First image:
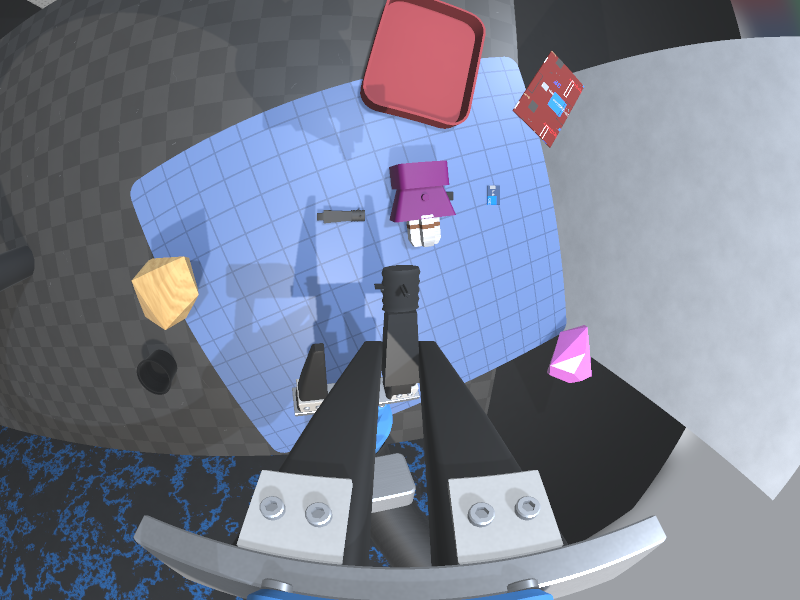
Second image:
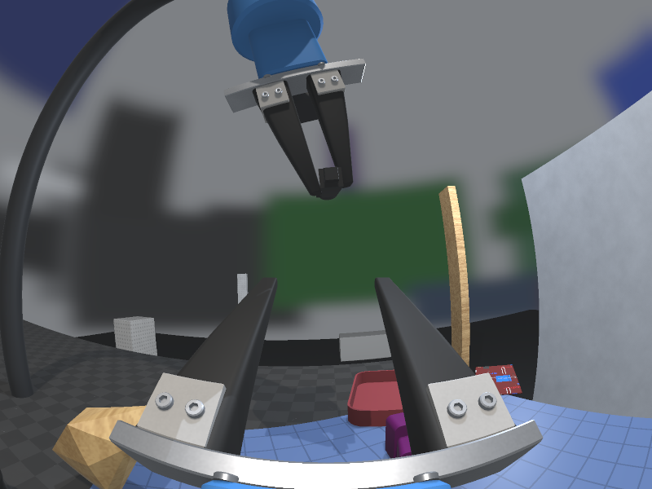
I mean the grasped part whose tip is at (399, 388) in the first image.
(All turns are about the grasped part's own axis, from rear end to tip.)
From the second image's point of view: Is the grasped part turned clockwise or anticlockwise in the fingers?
Clockwise
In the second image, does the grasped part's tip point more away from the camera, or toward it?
Toward
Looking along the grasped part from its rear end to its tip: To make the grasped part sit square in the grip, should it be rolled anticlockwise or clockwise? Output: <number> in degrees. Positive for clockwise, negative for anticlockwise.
11
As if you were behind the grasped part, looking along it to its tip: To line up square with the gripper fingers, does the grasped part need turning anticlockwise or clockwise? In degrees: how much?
Clockwise, 11°
